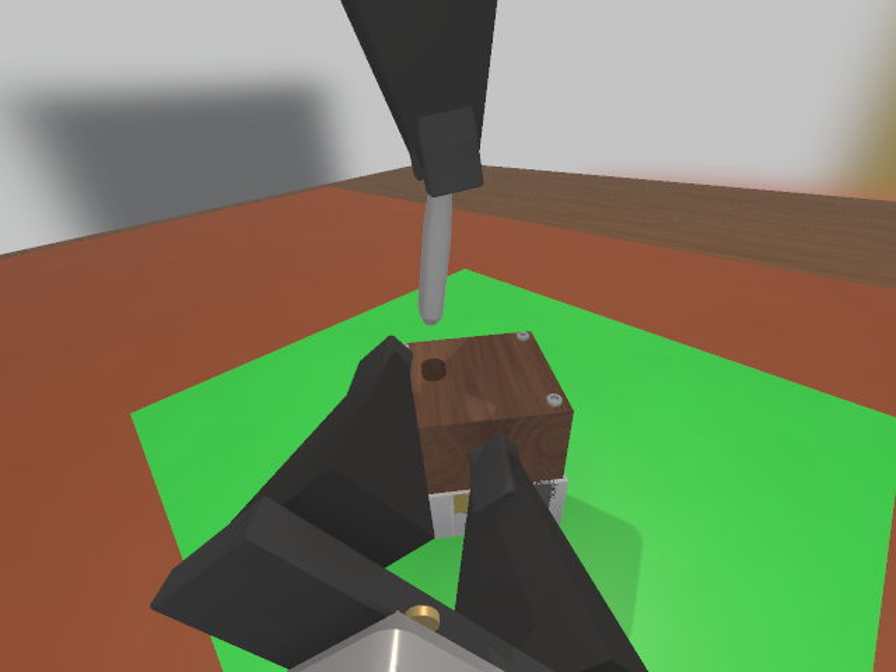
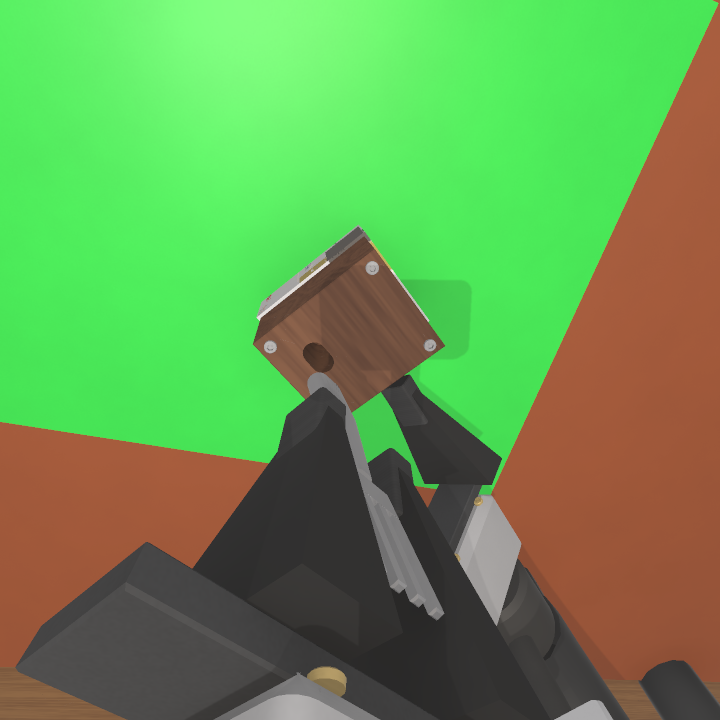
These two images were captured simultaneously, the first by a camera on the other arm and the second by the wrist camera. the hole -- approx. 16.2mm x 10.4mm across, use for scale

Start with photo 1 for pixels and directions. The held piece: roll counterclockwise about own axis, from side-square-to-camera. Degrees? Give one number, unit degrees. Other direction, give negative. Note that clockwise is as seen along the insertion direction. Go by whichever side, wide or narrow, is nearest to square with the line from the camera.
11
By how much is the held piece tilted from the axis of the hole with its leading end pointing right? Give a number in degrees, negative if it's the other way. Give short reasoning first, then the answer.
Leading end at [429, 319]
30 mm back along its center line: [435, 244]
If it were straight, that would be at [422, 244]
The difference has a component of 13.1 px right
At about 2.88 px/mm, that's 13.1 / 2.88 = 4.5 mm
Its rear end leans asin(4.5 / 30) = 9° that way, so its leading end points left
=> -9
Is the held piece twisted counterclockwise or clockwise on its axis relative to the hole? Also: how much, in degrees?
Counterclockwise, 6°
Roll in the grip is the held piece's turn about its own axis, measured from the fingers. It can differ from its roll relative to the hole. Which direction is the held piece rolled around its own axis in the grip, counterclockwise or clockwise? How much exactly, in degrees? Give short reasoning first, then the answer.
Across its leading end, its midline runs from [422, 320] to [436, 319]
Square in the fingers, that would run from [422, 320] to [436, 319]
So it's rolled about 0°
=> 0°
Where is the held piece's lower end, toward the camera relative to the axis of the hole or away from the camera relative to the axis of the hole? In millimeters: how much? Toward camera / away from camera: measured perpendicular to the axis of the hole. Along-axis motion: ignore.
Toward, 1.3 mm
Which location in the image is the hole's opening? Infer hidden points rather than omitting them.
[433, 369]
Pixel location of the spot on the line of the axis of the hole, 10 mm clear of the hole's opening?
[431, 349]
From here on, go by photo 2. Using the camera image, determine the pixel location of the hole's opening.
[318, 357]
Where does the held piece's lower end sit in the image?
[322, 384]
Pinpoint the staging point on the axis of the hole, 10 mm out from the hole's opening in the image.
[319, 366]
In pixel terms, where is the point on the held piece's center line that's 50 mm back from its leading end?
[345, 441]
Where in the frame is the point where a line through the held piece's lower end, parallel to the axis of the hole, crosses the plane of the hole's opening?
[320, 359]
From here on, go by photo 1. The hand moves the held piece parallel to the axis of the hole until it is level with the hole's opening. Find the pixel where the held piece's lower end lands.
[433, 371]
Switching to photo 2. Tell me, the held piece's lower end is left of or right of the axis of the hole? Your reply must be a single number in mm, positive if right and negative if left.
0.9
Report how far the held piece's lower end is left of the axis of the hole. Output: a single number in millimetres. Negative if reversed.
-0.9
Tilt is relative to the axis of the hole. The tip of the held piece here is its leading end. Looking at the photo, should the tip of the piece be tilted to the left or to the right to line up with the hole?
To the right.
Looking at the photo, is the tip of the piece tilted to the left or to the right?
To the left.
